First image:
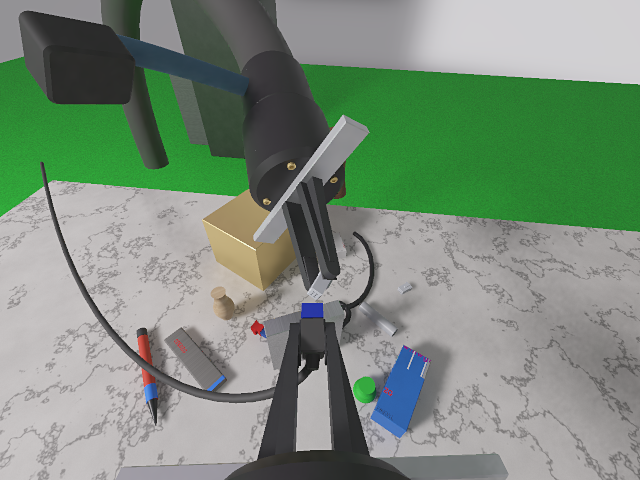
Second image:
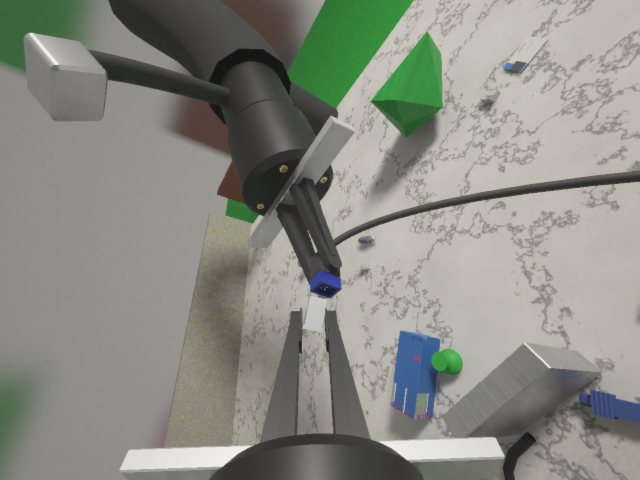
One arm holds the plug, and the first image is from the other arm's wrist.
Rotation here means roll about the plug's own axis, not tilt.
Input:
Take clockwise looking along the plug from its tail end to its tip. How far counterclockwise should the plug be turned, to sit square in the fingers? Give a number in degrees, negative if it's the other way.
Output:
+9

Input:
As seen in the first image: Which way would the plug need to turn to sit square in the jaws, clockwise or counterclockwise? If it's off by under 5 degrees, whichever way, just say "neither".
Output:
clockwise

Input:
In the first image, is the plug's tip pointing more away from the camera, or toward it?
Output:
toward

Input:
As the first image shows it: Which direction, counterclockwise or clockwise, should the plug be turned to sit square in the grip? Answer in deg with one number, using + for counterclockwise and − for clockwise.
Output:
-9

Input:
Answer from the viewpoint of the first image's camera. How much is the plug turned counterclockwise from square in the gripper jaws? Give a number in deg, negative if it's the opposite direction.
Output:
+9
